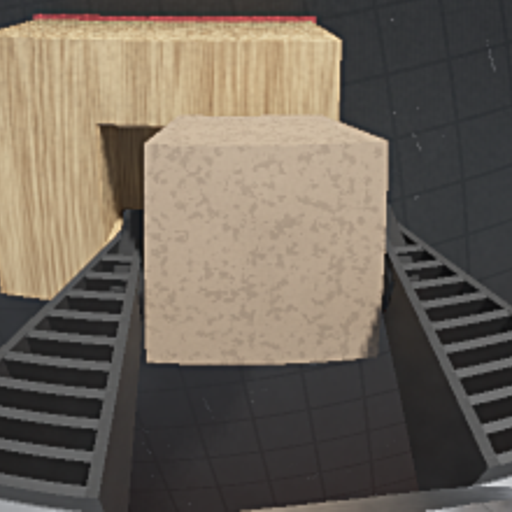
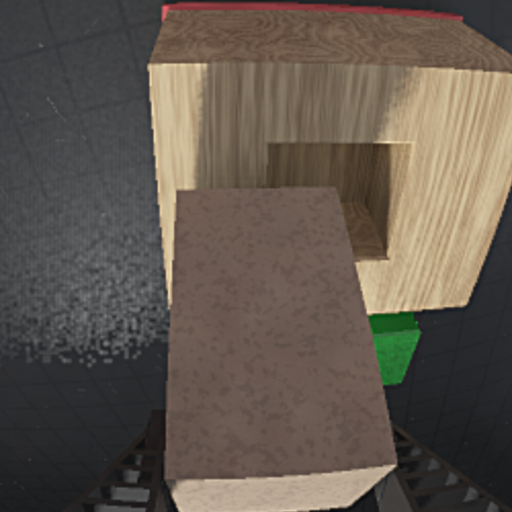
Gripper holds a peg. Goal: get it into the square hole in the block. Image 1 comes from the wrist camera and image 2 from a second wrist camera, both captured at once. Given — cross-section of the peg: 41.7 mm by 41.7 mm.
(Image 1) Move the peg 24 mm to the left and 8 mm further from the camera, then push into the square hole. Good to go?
Not yet. Tilt the peg's back end 11° further from the camera, pivoting on its tip. Then make that move, and slide it straight in.
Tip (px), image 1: (249, 185)
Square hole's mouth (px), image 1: (168, 192)
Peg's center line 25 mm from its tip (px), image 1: (253, 203)
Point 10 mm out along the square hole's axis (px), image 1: (164, 204)
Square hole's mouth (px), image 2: (334, 207)
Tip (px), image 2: (253, 240)
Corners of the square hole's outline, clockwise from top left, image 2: (268, 145), (413, 145), (387, 258), (261, 262)
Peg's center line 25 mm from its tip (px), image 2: (259, 314)
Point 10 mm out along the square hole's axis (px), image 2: (341, 228)
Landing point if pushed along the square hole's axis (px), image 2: (251, 224)
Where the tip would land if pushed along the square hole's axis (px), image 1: (248, 176)
